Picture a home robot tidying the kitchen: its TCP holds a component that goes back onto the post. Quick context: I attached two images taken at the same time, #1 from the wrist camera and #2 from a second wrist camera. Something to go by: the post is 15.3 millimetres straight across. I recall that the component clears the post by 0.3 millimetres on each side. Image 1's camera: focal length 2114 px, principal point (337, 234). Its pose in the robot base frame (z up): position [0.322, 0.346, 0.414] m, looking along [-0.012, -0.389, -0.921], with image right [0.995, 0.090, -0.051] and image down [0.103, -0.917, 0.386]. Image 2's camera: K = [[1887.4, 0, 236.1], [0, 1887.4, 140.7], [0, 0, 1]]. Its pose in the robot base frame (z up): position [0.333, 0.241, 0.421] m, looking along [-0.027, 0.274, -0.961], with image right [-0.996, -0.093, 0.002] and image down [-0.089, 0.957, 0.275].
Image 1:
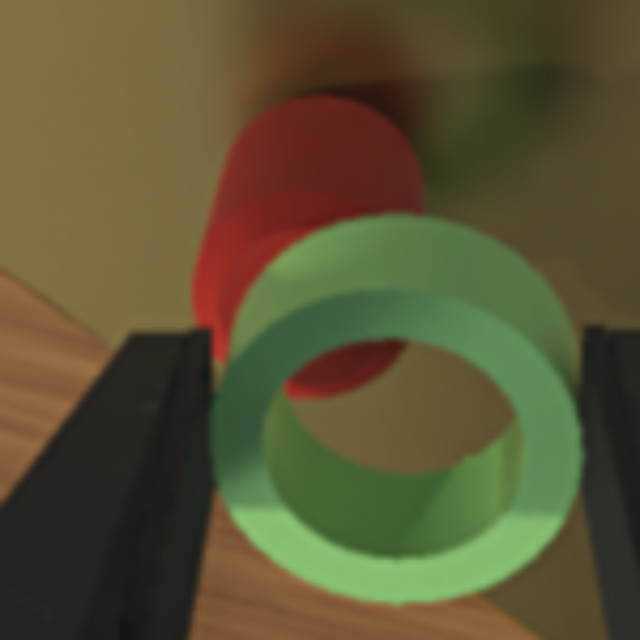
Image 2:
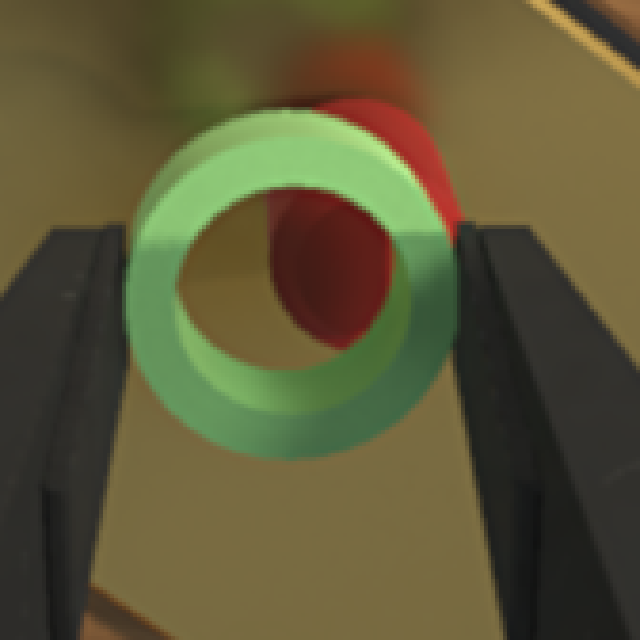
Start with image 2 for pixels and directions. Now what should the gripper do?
Tilt the component's rear end 3° left and 4° to the far side, pivoting on its leading end. Shift the component 6.3 mm right and 3.0 mm to the far side. Then slide it straight on.
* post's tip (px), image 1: (303, 309)
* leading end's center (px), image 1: (403, 369)
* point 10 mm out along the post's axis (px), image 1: (292, 377)
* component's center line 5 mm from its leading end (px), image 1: (398, 411)
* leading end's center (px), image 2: (283, 264)
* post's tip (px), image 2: (372, 269)
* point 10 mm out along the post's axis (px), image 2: (382, 318)
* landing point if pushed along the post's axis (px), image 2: (282, 243)
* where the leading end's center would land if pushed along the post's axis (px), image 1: (405, 339)
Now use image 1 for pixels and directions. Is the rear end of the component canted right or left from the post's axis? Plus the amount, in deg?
2° left
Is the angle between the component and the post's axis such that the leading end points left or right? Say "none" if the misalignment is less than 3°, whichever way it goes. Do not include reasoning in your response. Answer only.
none
